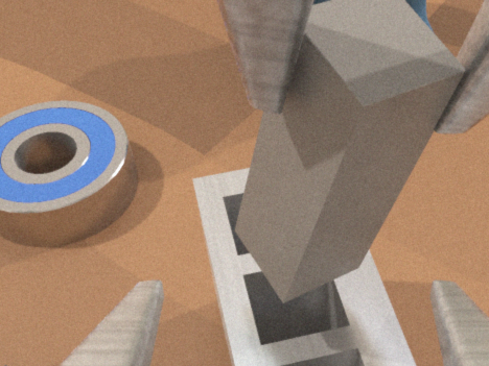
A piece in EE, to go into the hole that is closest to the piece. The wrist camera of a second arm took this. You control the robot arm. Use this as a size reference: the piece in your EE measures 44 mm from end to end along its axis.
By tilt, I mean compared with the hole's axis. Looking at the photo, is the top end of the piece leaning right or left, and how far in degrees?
Right, 14°

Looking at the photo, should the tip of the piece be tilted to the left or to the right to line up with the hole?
To the right.

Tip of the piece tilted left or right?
Left

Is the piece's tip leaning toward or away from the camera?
It's leaning away from the camera.

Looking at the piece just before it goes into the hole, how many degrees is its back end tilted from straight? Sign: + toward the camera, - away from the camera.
+7°

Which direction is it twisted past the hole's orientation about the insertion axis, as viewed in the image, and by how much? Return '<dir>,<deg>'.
counterclockwise,20

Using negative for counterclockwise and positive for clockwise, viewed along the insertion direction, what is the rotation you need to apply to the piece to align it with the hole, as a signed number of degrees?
+20°

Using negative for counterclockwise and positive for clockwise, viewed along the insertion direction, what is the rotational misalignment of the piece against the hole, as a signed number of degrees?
-20°

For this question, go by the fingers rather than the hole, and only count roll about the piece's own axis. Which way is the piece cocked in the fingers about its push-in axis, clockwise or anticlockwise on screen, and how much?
anticlockwise, 30°

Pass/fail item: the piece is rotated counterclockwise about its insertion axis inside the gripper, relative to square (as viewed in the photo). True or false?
True

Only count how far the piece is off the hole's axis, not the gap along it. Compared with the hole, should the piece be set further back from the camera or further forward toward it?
Further forward

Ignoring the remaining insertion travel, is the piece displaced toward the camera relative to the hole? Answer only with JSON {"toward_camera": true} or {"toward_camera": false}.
{"toward_camera": false}

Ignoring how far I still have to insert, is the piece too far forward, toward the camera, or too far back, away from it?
It's too far back.

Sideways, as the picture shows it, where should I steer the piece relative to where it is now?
Further left

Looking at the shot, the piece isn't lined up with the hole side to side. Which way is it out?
Right

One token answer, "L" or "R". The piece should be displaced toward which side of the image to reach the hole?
L
